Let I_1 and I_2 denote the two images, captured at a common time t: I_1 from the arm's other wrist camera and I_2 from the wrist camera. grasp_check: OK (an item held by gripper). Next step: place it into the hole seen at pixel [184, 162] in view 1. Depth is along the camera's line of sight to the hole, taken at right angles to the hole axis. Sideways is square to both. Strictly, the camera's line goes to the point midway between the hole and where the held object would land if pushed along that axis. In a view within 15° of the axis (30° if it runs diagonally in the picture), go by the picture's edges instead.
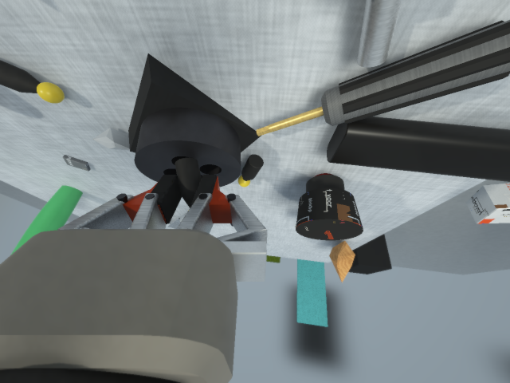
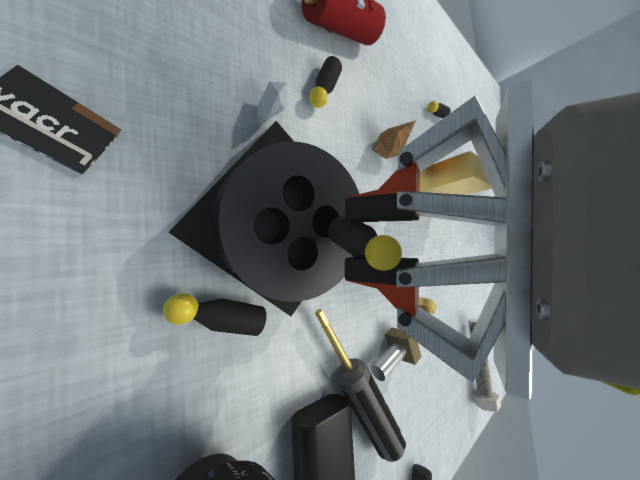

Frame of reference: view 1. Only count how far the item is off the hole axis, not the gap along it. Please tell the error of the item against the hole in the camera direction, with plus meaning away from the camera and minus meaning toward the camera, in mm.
-7.6 mm
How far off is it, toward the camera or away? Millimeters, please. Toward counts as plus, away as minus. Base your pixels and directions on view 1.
+7.6 mm
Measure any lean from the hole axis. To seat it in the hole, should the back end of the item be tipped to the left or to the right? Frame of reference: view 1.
left
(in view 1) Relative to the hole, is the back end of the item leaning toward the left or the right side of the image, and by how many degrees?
Toward the right side, 14 degrees
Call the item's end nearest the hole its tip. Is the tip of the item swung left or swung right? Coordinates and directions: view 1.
It's swung left.
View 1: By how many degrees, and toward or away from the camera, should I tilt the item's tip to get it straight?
5 degrees, away from the camera.
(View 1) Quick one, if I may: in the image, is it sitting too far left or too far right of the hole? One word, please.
right
